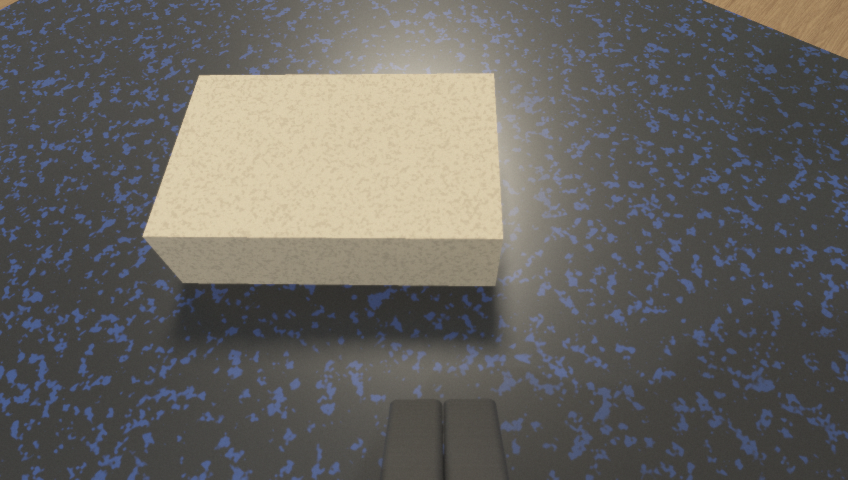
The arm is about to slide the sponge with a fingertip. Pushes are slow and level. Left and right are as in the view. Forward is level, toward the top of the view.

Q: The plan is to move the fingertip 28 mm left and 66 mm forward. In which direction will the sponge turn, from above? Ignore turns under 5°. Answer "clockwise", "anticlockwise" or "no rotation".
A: no rotation
